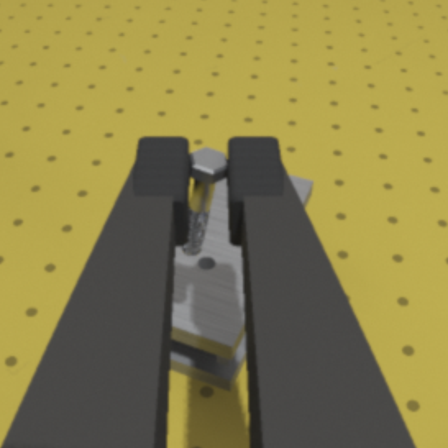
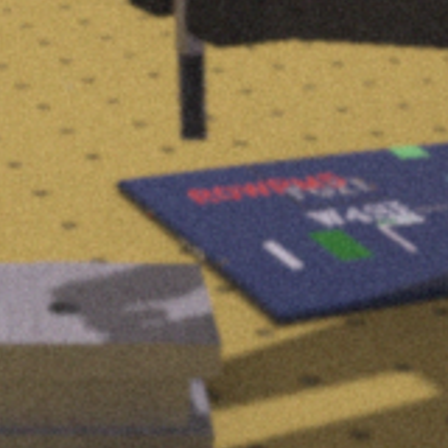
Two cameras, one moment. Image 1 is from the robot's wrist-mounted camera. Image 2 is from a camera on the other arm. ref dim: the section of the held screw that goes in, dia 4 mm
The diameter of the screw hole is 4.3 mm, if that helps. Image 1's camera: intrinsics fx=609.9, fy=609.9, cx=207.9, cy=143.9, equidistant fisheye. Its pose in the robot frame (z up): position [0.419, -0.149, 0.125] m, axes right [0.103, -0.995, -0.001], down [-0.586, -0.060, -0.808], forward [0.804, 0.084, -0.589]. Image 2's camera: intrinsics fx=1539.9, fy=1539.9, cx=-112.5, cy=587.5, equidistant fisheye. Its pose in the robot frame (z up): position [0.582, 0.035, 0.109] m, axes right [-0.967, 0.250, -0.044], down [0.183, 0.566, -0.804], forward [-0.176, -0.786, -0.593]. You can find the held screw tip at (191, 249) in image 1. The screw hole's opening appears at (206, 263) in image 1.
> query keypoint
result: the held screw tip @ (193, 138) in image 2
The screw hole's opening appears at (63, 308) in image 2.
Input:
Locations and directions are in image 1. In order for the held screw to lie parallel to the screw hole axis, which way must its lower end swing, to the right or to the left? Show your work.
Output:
Lower end at (191, 249)
20 mm back along its center line: (207, 168)
If it were straight, that would be at (189, 166)
The difference has a component of 18.4 px to the right
At about 5.91 px/mm, that's 18.4 / 5.91 = 3.1 mm
Its back end leans asin(3.1 / 20) = 9° that way, so its lower end points to the left
Answer: right
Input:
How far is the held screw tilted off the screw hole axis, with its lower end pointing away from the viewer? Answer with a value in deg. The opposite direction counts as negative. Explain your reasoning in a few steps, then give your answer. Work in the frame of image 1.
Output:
If it were straight, the held screw would be seen about 44° from end-on
It's seen about 44° from end-on
Its back end leans 44 - 44 = 0°
Answer: 0
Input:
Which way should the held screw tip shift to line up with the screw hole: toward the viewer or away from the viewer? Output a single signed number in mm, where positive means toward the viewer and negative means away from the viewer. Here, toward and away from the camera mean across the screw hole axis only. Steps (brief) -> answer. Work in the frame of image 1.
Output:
Image 1: lower end at (191, 249), screw hole at (206, 263)
Image 2: lower end at (193, 138), screw hole at (63, 308)
Let g be the gap along the axis, d the offset away from image 1's camera, and s the offset to the right in image 1
s ≈ -3.2 mm
In image 1 it looks 2.6 mm out along the axis: 0.68 g + 0.73 d + 0.01 s = 2.6
In image 2 it looks 22.6 mm out along the axis: 0.9 g - 0.2 d + 0.39 s = 22.6
Solving: g = 22.6 mm, d = -17.5 mm
Answer: -17.5
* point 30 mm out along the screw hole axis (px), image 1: (206, 162)
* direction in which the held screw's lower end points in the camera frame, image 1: [-0.16, 0.79, 0.59]
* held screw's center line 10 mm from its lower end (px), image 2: (191, 63)
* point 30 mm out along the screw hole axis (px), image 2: (65, 94)
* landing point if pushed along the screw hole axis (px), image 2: (186, 294)
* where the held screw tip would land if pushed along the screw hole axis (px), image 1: (193, 321)
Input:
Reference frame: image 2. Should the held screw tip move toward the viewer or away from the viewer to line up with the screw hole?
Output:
toward
